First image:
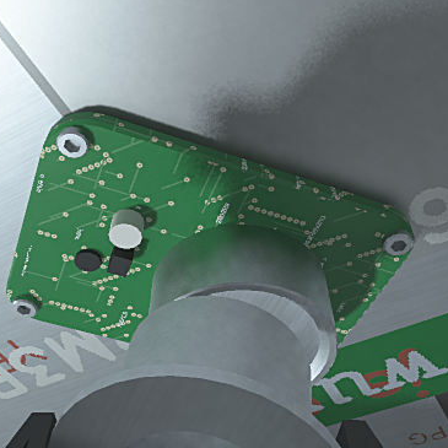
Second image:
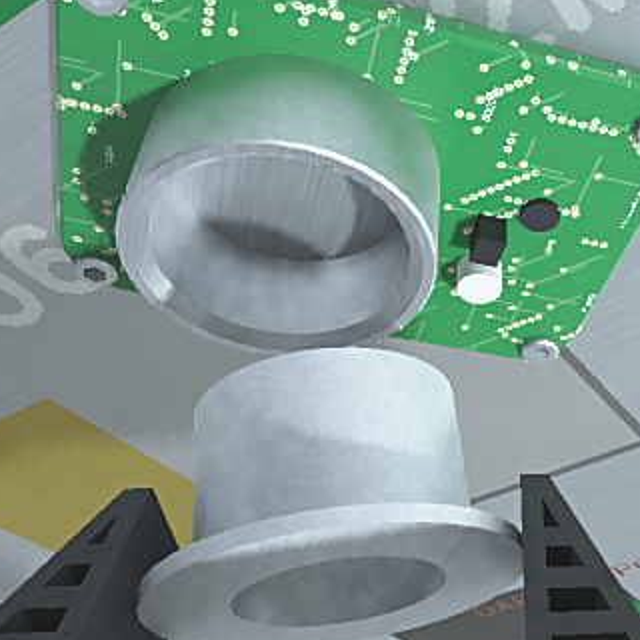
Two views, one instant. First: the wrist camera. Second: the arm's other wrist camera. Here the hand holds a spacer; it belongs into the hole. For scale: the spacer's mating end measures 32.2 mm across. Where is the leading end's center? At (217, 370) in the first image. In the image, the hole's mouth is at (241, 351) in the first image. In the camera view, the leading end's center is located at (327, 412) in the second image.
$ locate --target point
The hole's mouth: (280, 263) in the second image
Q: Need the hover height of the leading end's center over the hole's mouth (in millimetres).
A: 14.1 mm
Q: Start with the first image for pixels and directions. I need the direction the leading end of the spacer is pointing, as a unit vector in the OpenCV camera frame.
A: [0.15, -0.41, 0.90]
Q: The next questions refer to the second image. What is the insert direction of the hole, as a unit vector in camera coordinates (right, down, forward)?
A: [-0.04, -0.74, 0.67]
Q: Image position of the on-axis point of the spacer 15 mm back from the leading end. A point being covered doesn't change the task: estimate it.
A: (335, 524)
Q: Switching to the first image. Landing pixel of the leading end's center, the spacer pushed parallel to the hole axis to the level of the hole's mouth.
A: (217, 307)
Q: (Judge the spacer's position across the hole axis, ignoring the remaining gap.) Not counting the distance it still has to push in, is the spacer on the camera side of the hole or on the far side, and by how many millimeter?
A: On the camera side, 13.3 mm.
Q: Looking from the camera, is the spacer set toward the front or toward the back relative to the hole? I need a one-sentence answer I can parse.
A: It is set toward the front.
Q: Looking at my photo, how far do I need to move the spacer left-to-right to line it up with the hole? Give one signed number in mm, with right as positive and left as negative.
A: +4.5 mm
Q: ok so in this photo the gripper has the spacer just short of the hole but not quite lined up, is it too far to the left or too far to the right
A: too far to the left
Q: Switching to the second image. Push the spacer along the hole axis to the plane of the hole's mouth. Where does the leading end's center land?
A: (337, 326)
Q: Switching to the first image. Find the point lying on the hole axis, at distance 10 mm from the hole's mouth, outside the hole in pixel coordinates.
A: (243, 394)
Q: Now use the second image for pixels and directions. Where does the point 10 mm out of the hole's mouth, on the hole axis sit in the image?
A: (268, 323)
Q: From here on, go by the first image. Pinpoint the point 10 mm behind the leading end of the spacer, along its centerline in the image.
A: (209, 417)
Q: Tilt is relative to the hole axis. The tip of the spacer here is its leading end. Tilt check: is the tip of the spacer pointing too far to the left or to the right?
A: right
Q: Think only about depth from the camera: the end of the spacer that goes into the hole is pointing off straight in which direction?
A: Away from the camera
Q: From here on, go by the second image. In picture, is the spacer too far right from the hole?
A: Yes
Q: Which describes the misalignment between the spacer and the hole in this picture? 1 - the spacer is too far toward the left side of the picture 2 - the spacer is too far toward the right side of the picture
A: 2
